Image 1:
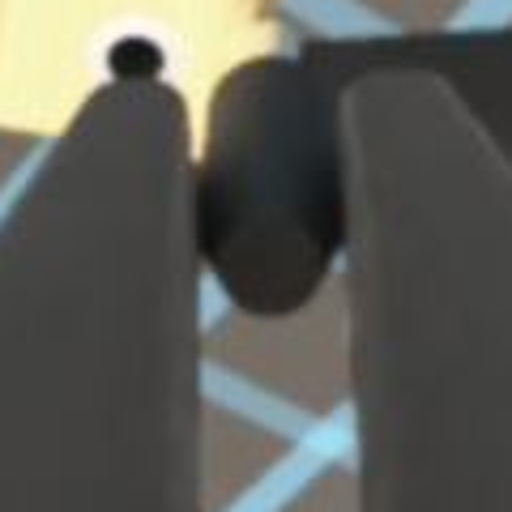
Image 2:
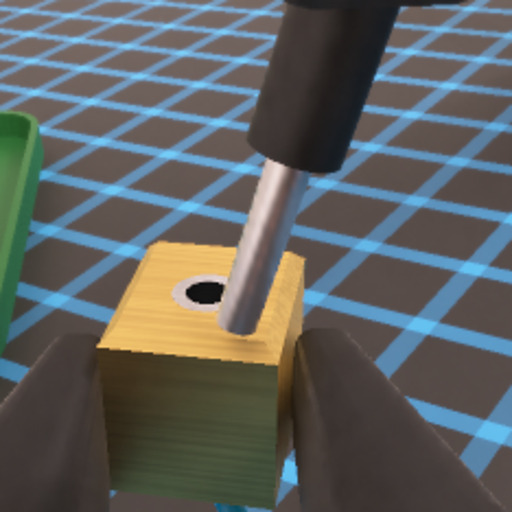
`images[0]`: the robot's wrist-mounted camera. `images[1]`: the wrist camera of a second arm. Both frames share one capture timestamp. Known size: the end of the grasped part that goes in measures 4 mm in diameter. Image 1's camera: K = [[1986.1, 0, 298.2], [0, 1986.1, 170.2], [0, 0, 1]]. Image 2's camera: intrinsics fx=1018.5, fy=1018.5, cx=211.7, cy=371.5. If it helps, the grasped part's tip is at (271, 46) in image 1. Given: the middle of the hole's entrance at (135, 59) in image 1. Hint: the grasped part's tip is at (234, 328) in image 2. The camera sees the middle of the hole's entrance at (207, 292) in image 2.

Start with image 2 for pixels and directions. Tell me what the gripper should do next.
Tilt the grasped part's rear end 16° left, pivoting on its tip. Move the grasped part 2.5 mm left and 9.9 mm to the far side. Then slide it straight in.
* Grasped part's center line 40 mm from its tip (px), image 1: (269, 236)
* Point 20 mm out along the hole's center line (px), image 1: (124, 219)
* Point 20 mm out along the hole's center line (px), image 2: (203, 102)
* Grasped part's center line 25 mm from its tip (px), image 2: (321, 69)
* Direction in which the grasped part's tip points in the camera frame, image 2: [-0.27, 0.80, 0.53]
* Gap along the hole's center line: 2.0 mm
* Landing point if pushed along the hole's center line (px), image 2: (234, 346)
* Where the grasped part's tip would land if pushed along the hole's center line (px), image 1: (270, 32)

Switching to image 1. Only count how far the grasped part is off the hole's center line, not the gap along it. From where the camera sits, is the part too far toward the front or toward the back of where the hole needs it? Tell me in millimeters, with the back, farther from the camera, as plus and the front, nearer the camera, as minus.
-2.6 mm

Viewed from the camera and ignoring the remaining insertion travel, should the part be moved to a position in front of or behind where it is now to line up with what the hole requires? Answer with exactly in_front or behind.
behind
